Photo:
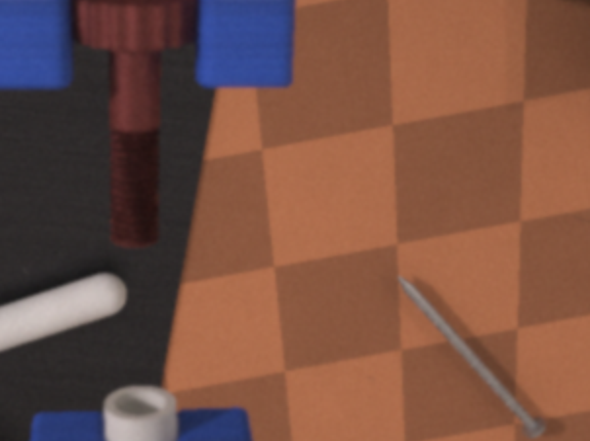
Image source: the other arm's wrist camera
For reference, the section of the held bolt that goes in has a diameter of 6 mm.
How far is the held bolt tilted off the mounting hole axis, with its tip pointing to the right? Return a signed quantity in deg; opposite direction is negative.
-2
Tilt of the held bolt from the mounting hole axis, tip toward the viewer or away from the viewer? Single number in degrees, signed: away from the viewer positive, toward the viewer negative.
1
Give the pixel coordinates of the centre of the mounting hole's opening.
(140, 402)
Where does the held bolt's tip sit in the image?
(134, 239)
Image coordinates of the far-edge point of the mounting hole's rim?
(139, 390)
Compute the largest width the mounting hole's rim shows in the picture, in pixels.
51 px
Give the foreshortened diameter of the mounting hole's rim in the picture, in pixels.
25 px
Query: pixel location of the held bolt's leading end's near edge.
(135, 248)
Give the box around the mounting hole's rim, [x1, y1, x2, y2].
[114, 390, 165, 415]
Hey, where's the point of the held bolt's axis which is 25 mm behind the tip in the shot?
(134, 26)
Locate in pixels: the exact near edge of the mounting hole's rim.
(140, 415)
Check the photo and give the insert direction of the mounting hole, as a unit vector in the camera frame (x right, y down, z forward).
[0.03, 0.89, 0.46]
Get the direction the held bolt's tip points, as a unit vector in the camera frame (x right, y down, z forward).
[0.00, 0.88, 0.48]
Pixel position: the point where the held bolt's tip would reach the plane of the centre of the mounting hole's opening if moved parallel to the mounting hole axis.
(139, 398)
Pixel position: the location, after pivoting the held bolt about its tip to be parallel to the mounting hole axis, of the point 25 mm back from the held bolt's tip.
(128, 25)
